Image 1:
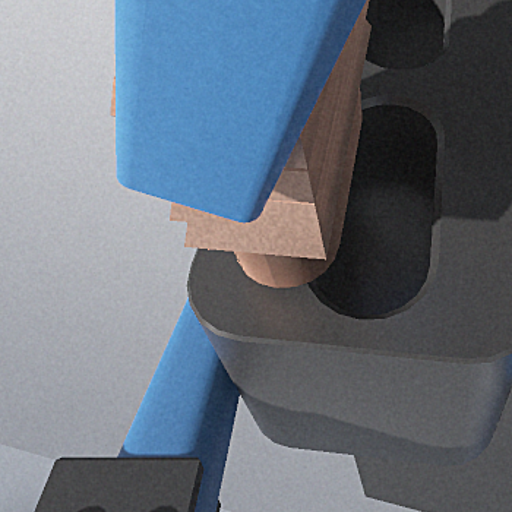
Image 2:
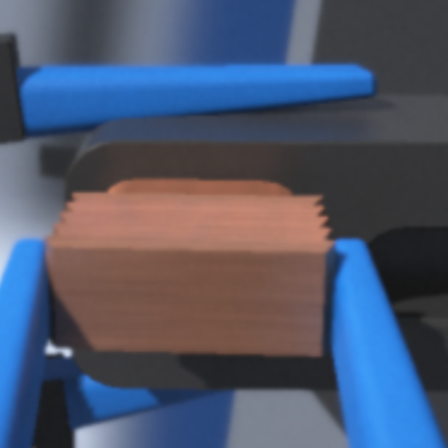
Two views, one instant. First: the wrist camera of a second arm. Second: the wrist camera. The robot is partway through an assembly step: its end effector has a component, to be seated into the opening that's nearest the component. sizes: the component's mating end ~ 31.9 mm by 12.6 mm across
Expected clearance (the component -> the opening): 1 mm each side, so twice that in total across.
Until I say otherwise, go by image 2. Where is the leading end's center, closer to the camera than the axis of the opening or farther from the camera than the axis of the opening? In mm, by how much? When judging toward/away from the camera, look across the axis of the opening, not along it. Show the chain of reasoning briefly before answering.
Image 2: leading end at (200, 217), opening at (201, 275)
Image 1: leading end at (306, 179), opening at (379, 189)
Let g be the gap along the axis, d the offset away from image 2's camera, and s the offset to the right in image 2
s ≈ -0.3 mm
In image 2 it looks -8.9 mm out along the axis: 0.35 g + 0.94 d = -8.9
In image 1 it looks 1.7 mm out along the axis: 0.59 g - 0.13 d + 0.8 s = 1.7
Solving: g = 1.1 mm, d = -9.9 mm
Answer: closer, 9.9 mm
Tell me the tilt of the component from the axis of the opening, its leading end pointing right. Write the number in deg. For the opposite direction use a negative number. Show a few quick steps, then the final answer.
Leading end at (200, 217)
30 mm back along its center line: (189, 287)
If it were straight, that would be at (198, 287)
The difference has a component of 8.8 px left
At about 8.04 px/mm, that's 8.8 / 8.04 = 1.1 mm
Its tail end leans asin(1.1 / 30) = 2° that way, so its leading end points right
Answer: 2
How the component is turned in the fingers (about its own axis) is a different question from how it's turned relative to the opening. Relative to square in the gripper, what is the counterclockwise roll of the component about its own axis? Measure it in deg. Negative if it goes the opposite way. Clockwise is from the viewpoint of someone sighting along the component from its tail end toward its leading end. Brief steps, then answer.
Across its leading end, its midline runs from (104, 215) to (297, 219)
Square in the fingers, that would run from (104, 215) to (297, 219)
So it's rolled about 0°
Answer: 0
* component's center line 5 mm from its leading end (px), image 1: (301, 157)
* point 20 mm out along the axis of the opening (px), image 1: (375, 81)
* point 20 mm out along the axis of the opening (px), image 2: (200, 325)
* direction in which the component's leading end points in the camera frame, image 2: [0.06, -0.26, 0.96]
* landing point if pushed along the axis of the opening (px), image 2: (200, 215)
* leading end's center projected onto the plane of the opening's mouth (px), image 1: (307, 185)
